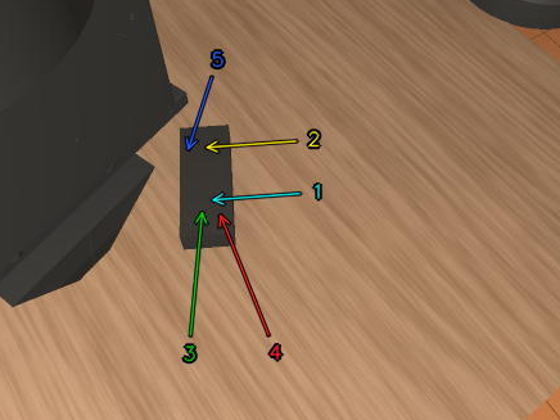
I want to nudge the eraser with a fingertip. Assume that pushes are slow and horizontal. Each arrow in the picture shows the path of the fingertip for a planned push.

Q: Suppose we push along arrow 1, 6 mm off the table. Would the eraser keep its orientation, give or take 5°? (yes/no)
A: no
